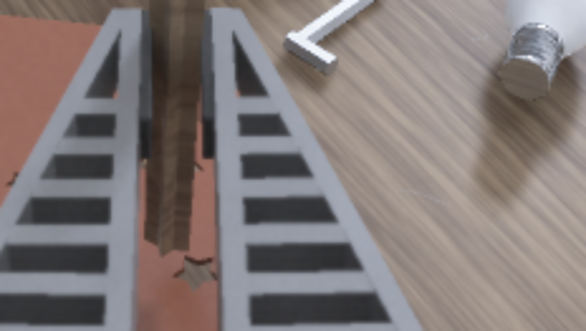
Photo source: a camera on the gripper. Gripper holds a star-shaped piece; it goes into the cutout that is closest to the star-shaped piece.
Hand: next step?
Tilt the star-shaped piece's back end 4.4° left, pivoting on its bottom. Twist it 10.3° counterclockwise, as seen from its back end. Shift the star-shaped piece 0.5 cm right and 0.2 cm closer to the camera. Then push it straight in.
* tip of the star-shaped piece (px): [168, 241]
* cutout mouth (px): [196, 272]
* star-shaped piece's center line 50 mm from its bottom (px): [178, 27]
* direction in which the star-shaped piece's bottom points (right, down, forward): [-0.01, 0.75, 0.66]
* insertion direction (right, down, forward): [0.07, 0.74, 0.67]
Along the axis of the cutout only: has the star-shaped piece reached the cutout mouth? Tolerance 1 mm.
no
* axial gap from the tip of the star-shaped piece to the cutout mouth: 0.7 cm
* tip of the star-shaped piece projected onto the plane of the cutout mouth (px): [170, 264]
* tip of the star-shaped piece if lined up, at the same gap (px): [195, 248]
